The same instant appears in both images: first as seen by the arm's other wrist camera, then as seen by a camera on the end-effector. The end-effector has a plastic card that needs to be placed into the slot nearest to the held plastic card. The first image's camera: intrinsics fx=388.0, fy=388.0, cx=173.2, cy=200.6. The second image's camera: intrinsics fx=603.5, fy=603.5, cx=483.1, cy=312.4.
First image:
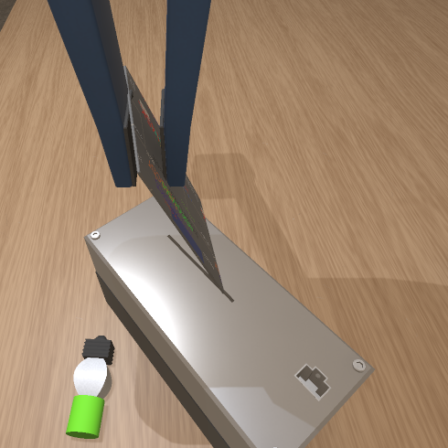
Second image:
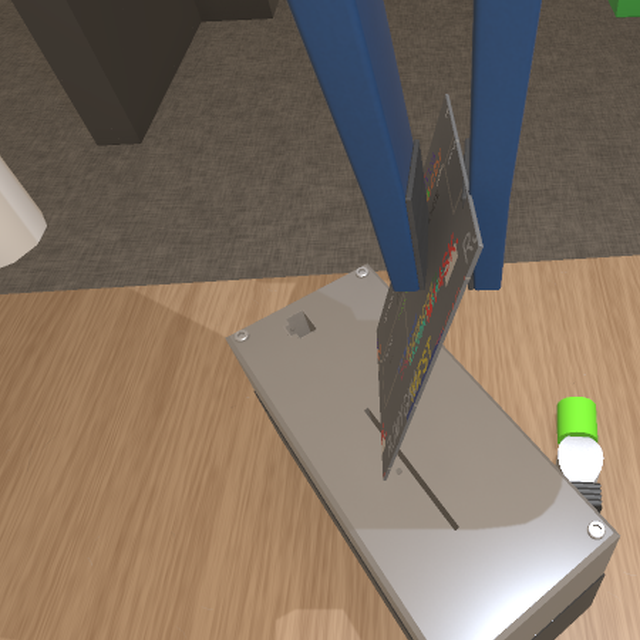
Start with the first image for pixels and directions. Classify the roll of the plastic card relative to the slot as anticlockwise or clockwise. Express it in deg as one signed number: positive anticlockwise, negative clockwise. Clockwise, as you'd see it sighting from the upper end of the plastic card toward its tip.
-29.8

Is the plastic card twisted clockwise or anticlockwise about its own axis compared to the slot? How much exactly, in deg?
Clockwise, 29.8°

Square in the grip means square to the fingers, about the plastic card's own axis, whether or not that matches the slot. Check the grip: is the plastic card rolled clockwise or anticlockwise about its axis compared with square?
Anticlockwise

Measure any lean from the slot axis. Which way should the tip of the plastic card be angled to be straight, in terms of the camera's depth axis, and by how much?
Toward the camera, 6.5°

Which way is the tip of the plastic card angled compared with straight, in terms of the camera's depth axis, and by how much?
Away from the camera, 6.5°

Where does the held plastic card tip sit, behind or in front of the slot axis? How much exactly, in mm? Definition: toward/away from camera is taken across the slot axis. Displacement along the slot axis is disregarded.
In front, 6 mm

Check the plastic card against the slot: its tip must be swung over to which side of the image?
Left

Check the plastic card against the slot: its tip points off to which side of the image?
Right

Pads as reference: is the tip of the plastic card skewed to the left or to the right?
Right

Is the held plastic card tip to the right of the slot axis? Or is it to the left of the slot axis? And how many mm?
Right, 6 mm

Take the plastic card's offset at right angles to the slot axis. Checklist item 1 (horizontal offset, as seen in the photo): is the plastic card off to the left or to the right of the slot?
Right
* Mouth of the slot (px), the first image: [198, 266]
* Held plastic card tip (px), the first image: [210, 242]
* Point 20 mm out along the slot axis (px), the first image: [198, 244]
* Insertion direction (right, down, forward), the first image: [0.04, 0.67, 0.74]
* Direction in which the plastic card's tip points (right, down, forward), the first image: [0.36, 0.56, 0.75]
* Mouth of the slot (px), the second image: [408, 464]
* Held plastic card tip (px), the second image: [380, 398]
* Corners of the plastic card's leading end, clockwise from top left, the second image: [376, 334], [379, 334], [386, 476], [382, 476]
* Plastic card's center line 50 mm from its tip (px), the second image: [420, 281]
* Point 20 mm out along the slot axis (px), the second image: [401, 436]
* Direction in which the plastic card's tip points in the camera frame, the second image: [-0.31, 0.67, 0.67]
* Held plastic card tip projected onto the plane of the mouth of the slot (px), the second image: [393, 446]
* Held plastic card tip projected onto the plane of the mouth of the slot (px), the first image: [209, 276]

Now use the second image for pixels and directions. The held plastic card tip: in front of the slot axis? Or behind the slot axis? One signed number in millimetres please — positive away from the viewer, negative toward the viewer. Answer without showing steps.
8

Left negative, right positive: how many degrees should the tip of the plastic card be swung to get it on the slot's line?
19.4°

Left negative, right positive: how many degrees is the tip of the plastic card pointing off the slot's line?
-19.4°
